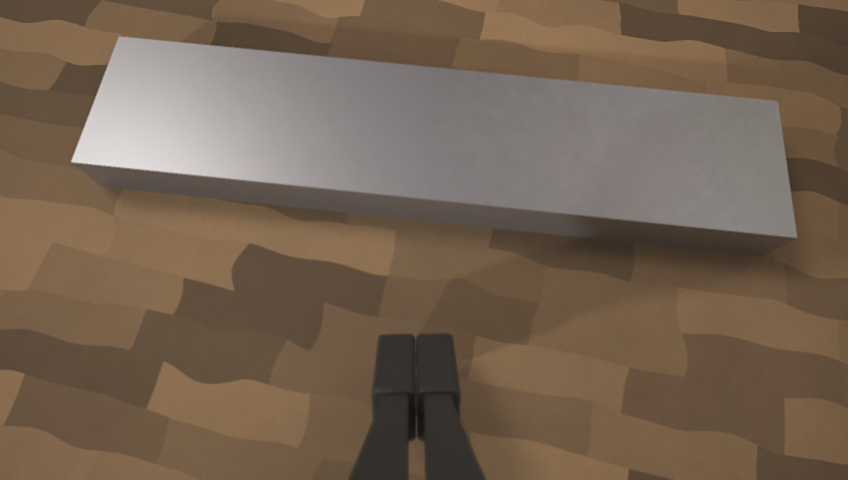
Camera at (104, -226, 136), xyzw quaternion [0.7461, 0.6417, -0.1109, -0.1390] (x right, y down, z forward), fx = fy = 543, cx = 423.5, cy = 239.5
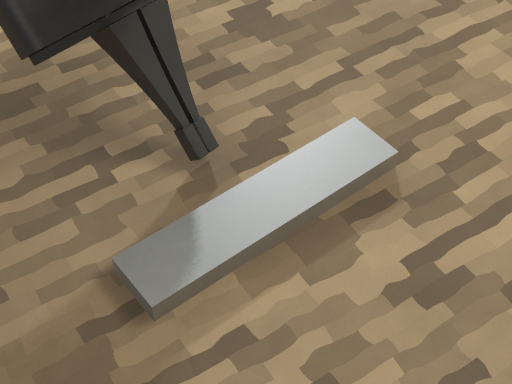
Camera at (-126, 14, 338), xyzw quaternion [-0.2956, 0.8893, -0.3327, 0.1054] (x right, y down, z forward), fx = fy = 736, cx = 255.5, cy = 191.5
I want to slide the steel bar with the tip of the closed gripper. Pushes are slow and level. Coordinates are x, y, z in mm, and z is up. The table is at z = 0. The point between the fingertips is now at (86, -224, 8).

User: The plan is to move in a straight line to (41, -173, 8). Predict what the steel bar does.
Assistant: It slides, and turns counterclockwise by about 15° (seen from above).

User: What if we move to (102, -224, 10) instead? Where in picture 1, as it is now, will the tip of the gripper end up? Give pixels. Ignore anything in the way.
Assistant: (426, 431)
